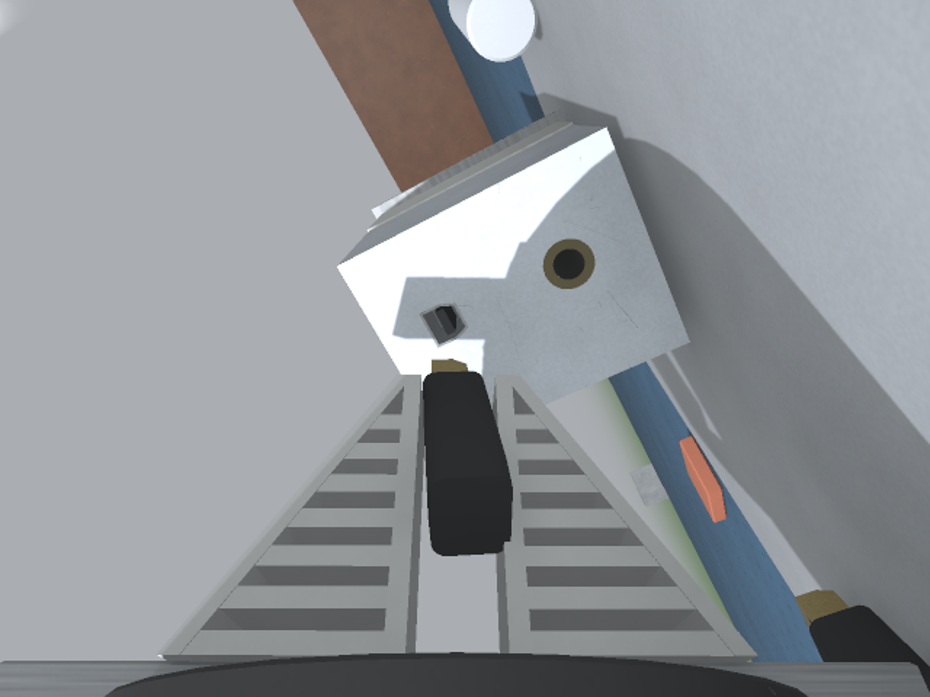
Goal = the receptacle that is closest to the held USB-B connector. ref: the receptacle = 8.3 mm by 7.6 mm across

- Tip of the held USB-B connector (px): (449, 376)
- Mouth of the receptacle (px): (445, 323)
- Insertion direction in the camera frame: [0.02, -0.37, 0.93]
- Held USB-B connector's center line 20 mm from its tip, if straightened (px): (445, 423)
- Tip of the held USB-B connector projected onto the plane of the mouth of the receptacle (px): (451, 345)
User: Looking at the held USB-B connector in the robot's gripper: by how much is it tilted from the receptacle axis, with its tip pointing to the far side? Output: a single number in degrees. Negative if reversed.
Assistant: 1
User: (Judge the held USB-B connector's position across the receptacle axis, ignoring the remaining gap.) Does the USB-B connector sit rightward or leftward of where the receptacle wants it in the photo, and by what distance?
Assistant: Rightward, 2.1 mm
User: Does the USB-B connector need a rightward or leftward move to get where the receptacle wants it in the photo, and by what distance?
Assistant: Leftward, 2.1 mm
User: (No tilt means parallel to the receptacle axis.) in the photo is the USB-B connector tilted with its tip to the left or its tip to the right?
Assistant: left
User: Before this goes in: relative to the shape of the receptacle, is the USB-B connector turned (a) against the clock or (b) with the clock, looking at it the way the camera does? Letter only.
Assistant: b
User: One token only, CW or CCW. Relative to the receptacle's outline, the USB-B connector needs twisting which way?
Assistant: CCW
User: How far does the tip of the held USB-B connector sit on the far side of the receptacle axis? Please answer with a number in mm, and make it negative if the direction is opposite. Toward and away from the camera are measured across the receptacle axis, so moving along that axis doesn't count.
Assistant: 5.3
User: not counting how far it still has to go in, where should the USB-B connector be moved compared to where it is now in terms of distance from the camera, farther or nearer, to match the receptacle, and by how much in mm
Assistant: nearer, 5.3 mm
